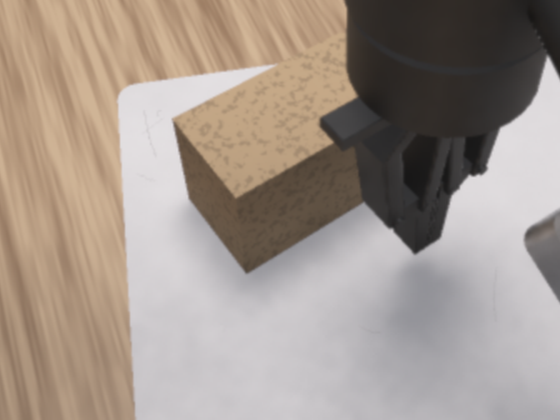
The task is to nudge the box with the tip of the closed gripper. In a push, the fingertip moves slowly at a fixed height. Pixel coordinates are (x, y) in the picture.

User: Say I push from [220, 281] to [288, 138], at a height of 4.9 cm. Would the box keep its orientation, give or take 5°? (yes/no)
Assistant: no
